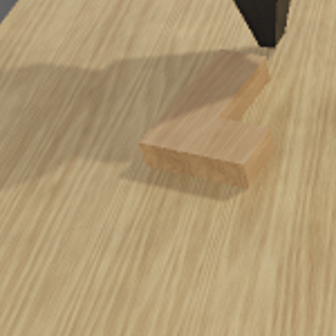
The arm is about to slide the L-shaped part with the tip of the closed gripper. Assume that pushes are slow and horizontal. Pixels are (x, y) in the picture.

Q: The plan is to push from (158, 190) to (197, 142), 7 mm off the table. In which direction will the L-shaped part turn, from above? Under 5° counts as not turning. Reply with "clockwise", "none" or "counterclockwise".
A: none
